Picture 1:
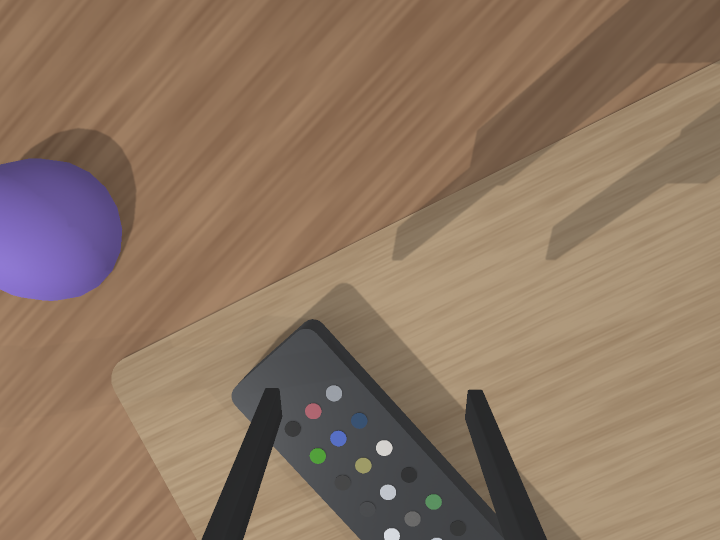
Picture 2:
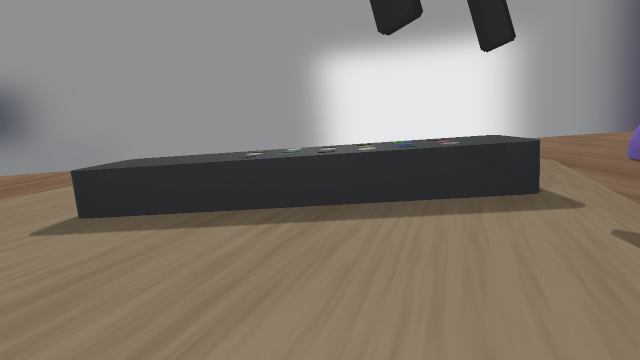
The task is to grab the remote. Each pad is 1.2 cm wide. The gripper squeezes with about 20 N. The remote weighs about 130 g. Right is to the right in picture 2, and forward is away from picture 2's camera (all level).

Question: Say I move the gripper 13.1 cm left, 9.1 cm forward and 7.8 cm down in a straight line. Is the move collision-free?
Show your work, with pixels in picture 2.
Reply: Path of the gripper's tip: (458, 38) to (184, 226)
Height above the table: 5.4 cm to -2.4 cm
After 7.8 cm, a finger hits the remote at (228, 159).
Answer: No
